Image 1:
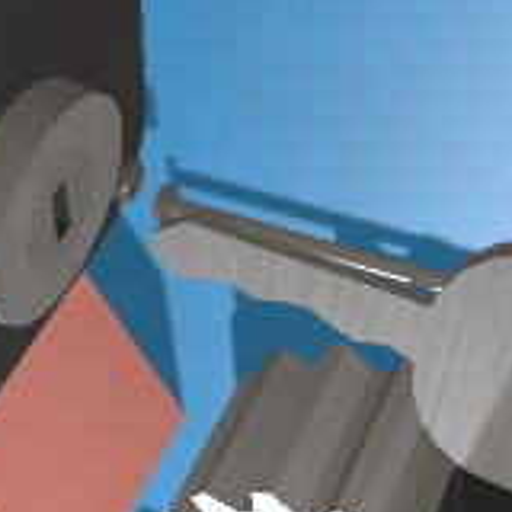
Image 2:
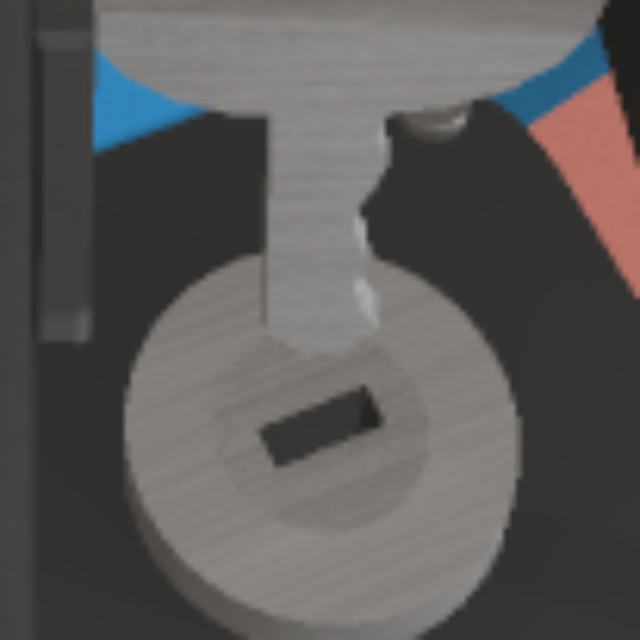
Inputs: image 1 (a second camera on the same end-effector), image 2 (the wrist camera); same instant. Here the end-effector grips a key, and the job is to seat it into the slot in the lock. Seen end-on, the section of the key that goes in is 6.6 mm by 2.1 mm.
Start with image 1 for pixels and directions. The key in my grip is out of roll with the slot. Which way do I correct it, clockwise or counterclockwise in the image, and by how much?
Counterclockwise, by 22°.

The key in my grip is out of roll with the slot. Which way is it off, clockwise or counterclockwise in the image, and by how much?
Clockwise, by 22°.

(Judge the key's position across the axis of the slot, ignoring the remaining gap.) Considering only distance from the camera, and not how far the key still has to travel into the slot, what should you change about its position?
Move it closer to the camera

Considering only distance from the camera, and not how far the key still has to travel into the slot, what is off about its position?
It is too far from the camera

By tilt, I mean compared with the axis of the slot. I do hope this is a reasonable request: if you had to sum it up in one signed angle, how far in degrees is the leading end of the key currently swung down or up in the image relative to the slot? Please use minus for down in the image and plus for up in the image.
-2°

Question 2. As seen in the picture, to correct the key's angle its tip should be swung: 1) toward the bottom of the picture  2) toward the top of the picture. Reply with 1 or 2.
2
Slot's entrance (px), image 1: (61, 210)
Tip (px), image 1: (156, 236)
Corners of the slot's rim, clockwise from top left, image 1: (66, 176), (71, 224), (57, 244), (51, 196)
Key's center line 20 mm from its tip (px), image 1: (356, 307)
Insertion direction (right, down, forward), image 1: [-0.93, -0.35, 0.14]
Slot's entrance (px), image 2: (321, 426)
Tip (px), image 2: (322, 337)
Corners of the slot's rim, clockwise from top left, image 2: (256, 428), (365, 384), (386, 424), (276, 469)
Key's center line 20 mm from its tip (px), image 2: (332, 156)
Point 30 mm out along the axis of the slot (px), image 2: (357, 165)
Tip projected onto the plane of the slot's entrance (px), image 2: (312, 409)
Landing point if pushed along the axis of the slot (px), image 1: (67, 202)

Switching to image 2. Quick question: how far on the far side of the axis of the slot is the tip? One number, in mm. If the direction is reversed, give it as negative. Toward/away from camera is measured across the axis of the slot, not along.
0.9

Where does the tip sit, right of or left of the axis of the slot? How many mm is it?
0.6 mm left

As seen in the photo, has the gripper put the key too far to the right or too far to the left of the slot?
It has put it too far to the left.
